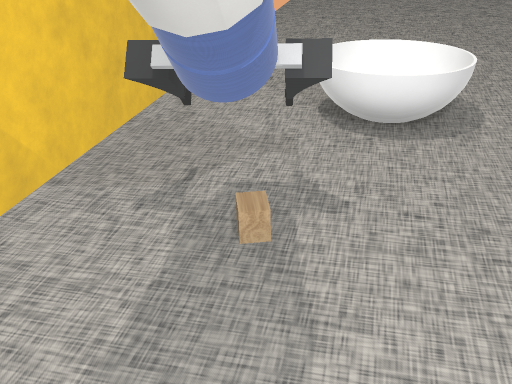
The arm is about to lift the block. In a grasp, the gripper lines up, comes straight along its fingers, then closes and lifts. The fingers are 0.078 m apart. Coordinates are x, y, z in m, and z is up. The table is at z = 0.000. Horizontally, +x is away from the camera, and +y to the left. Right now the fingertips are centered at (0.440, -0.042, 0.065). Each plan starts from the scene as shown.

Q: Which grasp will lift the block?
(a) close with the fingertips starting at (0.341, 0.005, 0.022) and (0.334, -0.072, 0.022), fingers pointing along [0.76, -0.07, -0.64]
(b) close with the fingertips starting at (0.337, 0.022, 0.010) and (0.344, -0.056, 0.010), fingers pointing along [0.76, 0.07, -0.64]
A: (a)

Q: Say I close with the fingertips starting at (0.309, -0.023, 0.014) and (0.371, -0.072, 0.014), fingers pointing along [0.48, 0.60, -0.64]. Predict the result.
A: It's held firmly, and lifts cleanly.

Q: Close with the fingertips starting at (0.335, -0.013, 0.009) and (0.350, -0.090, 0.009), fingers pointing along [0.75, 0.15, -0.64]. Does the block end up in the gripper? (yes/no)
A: yes

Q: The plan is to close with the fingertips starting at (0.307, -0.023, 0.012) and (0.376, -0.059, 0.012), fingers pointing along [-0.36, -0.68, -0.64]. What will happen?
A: A finger catches its edge, and pushes it aside.

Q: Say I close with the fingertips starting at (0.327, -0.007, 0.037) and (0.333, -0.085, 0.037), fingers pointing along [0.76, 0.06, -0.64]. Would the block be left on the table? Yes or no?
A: Yes

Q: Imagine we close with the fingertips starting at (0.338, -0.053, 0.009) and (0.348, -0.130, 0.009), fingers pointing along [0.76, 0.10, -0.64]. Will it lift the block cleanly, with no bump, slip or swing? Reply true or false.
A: false

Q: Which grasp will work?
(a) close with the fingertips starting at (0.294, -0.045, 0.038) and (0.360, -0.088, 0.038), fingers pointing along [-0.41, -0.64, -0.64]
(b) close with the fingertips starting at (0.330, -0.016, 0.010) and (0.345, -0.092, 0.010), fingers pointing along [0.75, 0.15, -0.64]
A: (b)

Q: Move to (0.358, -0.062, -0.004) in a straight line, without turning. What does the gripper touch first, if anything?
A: The table

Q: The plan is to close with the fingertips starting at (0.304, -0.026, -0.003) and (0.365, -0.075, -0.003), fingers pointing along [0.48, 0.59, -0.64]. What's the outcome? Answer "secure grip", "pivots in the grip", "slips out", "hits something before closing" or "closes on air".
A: hits something before closing
